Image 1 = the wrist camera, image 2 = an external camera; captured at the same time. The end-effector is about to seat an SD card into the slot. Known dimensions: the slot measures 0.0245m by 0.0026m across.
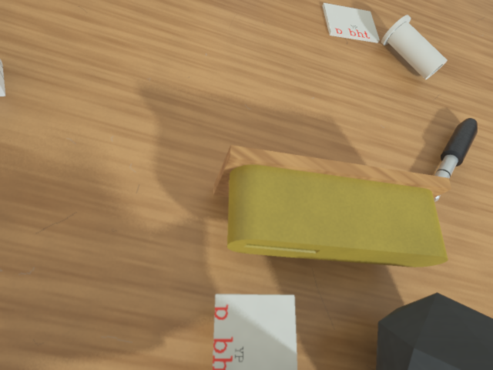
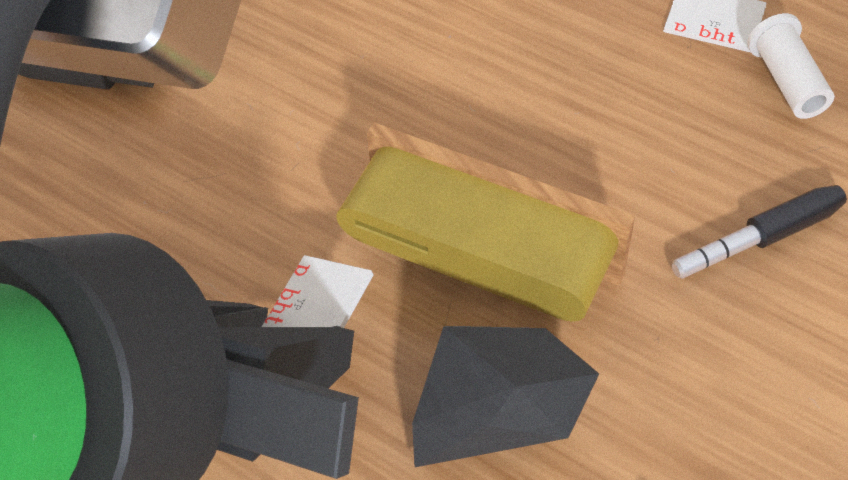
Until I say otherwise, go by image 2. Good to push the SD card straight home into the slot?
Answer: No. Swing the SD card's back end 2° toward the camera, pivoting on its leading end. Twist it 15° clockwise, as seen from its back end. Move the SD card 9 mm right and 4 mm toward the camera. Then slide it straight in.
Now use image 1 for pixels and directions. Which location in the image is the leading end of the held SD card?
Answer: [254, 294]
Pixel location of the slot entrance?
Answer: [282, 248]
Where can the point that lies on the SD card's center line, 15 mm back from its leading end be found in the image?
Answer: [254, 348]
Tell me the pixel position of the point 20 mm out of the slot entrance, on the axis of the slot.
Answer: [284, 312]
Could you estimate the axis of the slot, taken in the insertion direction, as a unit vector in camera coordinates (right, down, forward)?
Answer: [0.01, -0.90, 0.44]
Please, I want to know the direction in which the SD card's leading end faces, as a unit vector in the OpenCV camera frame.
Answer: [0.01, -0.92, 0.40]
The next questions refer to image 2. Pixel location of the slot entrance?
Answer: [390, 236]
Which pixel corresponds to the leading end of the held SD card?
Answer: [338, 264]
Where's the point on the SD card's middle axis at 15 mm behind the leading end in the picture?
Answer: [315, 304]
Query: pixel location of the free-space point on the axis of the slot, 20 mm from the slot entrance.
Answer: [359, 287]
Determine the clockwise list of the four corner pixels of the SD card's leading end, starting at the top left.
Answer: [304, 254], [371, 270], [373, 274], [306, 259]
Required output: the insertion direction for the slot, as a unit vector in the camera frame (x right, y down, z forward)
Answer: [0.44, -0.75, 0.50]
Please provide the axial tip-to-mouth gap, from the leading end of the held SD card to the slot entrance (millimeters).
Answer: 15 mm
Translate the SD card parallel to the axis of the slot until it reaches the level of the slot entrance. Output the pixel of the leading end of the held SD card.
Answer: [362, 226]
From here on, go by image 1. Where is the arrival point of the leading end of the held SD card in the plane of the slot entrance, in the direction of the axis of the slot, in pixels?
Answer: [254, 246]
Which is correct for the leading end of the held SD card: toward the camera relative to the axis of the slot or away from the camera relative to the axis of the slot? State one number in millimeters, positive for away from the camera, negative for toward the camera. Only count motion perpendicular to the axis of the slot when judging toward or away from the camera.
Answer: -3
